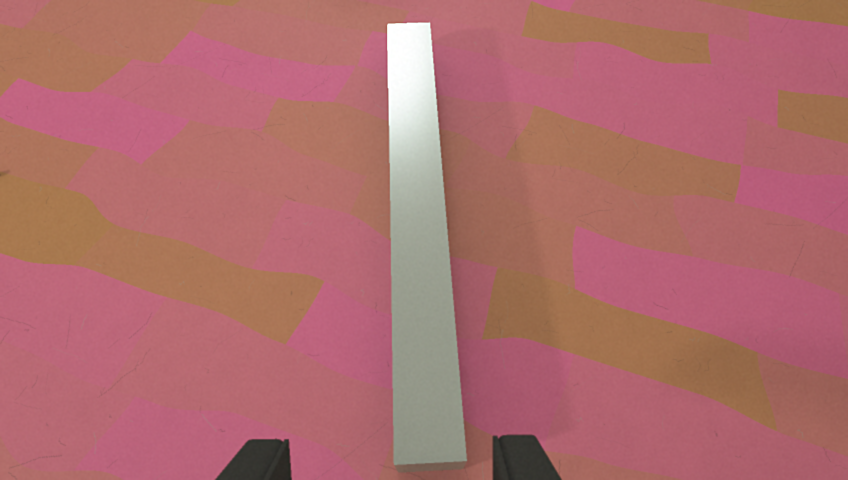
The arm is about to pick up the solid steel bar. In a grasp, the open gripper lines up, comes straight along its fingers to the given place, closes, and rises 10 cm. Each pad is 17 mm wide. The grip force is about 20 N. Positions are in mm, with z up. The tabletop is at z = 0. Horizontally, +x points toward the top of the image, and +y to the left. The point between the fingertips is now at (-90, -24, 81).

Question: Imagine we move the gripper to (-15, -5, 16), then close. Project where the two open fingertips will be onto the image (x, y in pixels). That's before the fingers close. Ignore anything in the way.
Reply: (309, 300) and (421, 297)

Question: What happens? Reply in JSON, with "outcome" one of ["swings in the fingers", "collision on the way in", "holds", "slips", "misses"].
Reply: {"outcome": "collision on the way in"}

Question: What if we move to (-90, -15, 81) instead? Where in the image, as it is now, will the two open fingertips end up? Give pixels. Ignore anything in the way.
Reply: (253, 469) and (454, 466)

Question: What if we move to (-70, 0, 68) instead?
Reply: (229, 397) and (399, 394)
